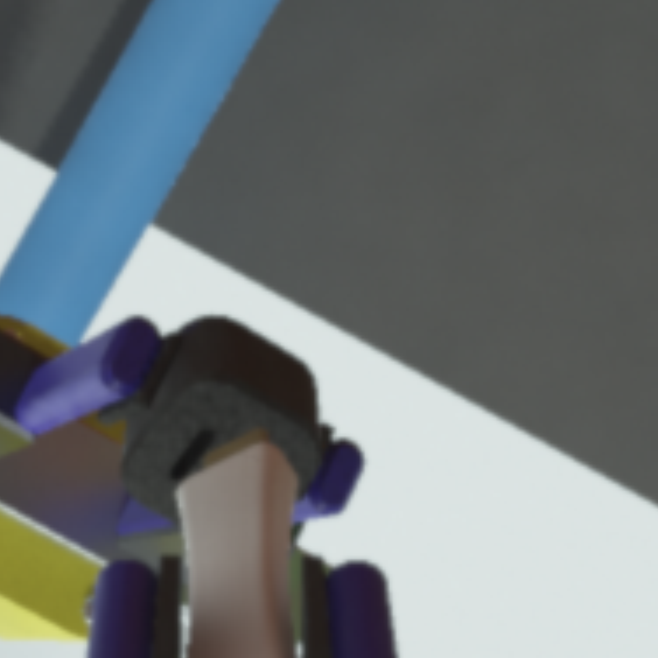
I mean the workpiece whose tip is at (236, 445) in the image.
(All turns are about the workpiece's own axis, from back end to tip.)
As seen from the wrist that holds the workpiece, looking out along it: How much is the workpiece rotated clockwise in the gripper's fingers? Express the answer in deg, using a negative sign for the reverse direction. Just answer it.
-30.3
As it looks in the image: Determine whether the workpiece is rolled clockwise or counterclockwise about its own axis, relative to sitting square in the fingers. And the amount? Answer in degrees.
30.3° counterclockwise
